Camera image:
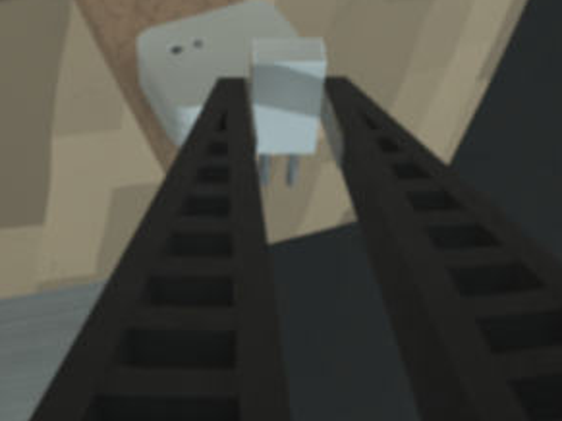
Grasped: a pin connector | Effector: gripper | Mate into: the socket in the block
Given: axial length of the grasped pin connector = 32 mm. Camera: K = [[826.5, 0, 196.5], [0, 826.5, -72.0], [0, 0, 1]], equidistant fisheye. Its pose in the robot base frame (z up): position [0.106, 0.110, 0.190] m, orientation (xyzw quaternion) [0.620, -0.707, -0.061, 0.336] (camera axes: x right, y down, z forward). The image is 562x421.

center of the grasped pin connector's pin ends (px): x=276, y=182
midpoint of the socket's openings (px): x=187, y=45
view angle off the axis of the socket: 49°
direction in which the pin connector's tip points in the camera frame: [0.01, 0.84, 0.55]
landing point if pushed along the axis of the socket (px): x=276, y=186
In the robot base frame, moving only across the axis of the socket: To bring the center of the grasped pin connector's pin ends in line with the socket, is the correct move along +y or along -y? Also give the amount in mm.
0.5 mm -y
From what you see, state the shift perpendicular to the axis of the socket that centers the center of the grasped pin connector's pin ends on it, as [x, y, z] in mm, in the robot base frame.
[0.0, -0.5, -42.5]
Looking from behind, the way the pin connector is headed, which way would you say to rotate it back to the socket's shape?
Counterclockwise.
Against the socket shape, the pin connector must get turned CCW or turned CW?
CCW
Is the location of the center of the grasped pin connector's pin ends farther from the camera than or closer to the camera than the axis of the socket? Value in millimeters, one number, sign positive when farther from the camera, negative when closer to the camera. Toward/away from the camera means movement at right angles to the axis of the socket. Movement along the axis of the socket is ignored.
-38.4
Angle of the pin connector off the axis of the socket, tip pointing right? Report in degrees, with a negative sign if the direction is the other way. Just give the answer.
0
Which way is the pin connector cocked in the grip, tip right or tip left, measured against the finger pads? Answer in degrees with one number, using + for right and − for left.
0
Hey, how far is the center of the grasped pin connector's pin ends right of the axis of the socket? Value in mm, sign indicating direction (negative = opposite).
18.3
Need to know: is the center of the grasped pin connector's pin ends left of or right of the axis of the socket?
right
